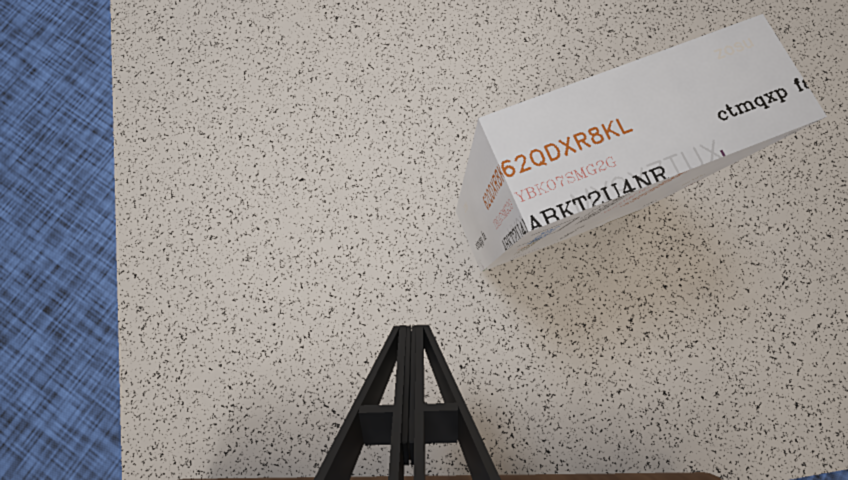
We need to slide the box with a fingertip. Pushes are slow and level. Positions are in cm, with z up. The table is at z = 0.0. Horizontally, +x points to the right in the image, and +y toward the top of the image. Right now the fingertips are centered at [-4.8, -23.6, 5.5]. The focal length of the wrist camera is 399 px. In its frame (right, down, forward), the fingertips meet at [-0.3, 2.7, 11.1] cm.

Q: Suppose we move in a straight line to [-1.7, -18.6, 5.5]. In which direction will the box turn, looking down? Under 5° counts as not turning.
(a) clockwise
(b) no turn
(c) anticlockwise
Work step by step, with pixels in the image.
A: The push goes from [412, 336] to [515, 164].
In the image, it goes mostly up.
The center of mass is at [582, 178]. Projected to the push's height, it's at [599, 163].
The push's line passes left of the center of mass.
Pushing up, left of the center of mass, turns it clockwise.
Answer: a

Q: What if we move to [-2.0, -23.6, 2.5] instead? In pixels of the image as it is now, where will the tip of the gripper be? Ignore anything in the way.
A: [495, 331]

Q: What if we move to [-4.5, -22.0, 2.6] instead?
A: [422, 284]

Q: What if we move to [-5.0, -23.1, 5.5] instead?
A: [404, 314]

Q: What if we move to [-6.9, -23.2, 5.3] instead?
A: [336, 318]

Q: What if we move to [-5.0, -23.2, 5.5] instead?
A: [403, 320]

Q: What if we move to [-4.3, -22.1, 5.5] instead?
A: [428, 280]
